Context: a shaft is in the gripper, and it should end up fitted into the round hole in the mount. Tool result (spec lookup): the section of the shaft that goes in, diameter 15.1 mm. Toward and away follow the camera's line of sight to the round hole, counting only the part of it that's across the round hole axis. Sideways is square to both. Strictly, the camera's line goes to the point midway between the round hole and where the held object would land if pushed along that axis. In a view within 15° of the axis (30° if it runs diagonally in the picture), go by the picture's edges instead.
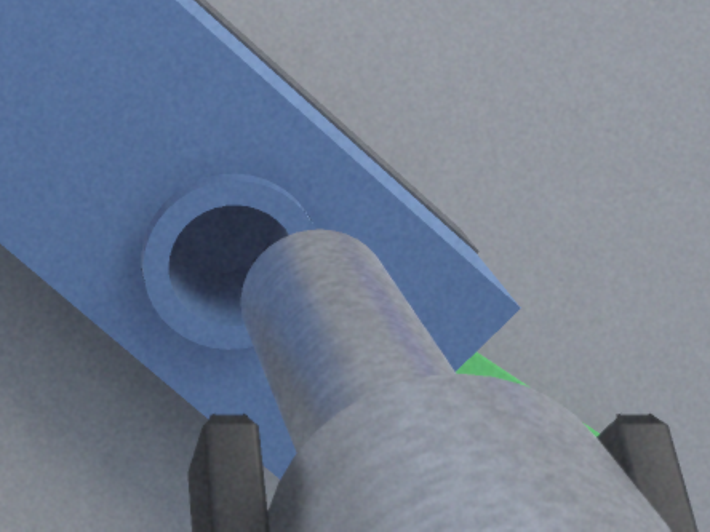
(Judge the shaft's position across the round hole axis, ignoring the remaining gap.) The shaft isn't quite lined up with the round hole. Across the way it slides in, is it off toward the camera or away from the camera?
toward
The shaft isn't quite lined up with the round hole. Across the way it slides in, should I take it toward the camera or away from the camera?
away
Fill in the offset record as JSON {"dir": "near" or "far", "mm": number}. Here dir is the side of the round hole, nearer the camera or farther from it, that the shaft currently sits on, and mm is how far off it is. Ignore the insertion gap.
{"dir": "near", "mm": 9}
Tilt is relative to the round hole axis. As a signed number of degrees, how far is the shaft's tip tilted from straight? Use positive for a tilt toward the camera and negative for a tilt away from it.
+2°
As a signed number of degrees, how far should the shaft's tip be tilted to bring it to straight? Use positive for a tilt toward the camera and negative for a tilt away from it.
-2°
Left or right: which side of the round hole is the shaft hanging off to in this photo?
right
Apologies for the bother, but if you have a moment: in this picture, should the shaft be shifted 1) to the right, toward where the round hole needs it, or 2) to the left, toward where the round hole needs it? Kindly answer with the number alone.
2
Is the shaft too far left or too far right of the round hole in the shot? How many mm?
Right, 7 mm
